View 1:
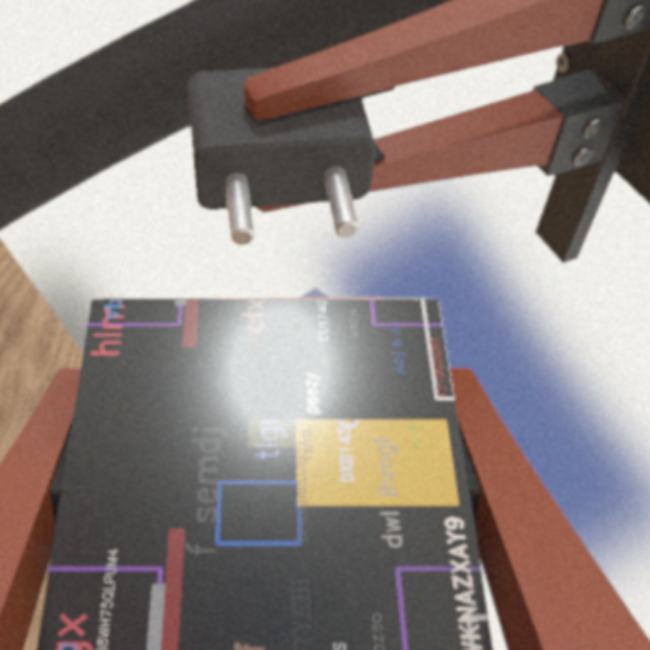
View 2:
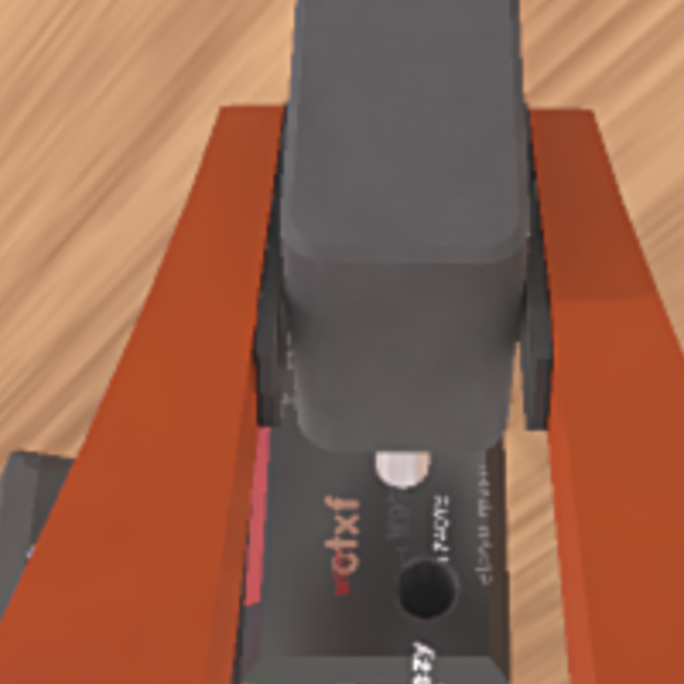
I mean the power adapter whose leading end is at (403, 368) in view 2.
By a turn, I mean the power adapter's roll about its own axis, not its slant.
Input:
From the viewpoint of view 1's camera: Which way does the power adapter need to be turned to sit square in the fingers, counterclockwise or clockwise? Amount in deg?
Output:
0°
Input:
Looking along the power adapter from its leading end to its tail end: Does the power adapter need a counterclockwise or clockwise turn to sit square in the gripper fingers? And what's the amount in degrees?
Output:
0°
